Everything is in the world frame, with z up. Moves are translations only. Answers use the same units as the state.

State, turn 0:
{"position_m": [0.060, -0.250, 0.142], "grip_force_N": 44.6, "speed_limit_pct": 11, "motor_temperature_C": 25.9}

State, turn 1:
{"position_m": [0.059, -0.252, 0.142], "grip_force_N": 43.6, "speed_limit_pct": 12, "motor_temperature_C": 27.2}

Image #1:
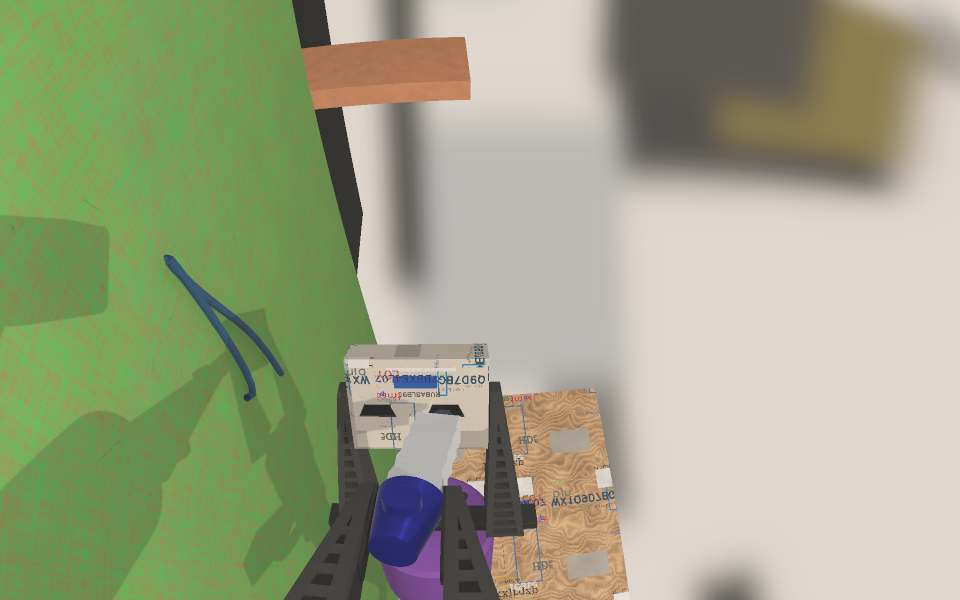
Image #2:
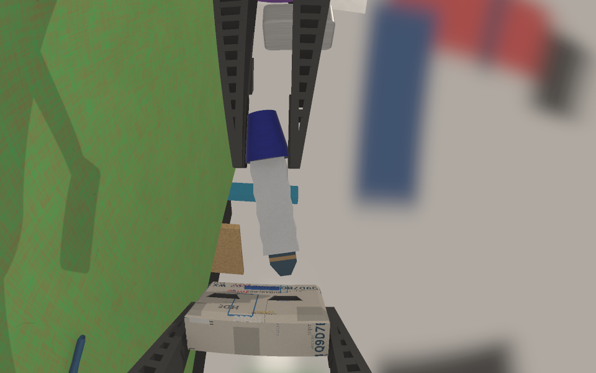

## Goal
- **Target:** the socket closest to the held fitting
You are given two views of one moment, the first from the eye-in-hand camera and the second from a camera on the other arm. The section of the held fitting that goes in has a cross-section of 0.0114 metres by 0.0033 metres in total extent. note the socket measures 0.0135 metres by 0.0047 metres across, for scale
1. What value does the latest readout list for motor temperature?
27.2 C
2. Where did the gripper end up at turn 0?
[0.060, -0.250, 0.142]
